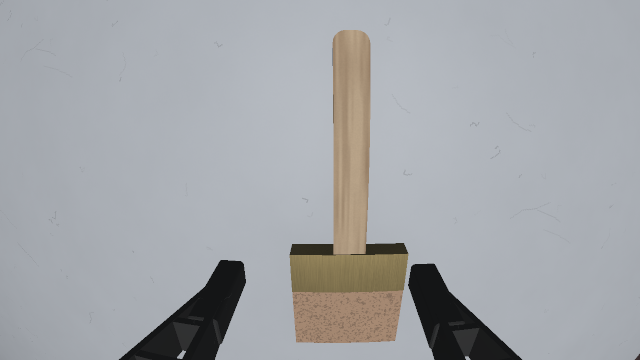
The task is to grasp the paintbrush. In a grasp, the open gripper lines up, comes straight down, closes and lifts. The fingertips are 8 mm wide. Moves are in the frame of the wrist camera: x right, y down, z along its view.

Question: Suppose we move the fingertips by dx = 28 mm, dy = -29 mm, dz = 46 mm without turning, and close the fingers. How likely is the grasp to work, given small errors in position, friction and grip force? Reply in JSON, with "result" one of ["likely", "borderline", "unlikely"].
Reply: {"result": "borderline"}

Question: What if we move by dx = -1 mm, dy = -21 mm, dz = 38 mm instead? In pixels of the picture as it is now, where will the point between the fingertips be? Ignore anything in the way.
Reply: (324, 212)

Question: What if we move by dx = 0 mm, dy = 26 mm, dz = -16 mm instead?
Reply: (327, 355)
